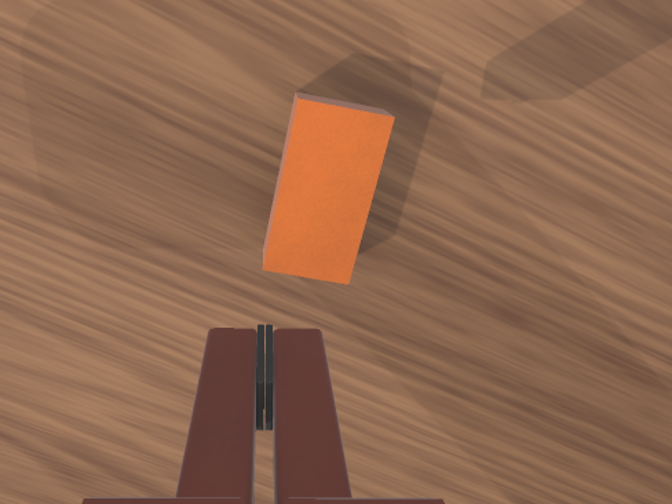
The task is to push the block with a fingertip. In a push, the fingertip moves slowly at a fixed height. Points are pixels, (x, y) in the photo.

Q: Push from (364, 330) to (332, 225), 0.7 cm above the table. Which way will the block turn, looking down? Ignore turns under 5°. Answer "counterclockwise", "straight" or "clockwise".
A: straight
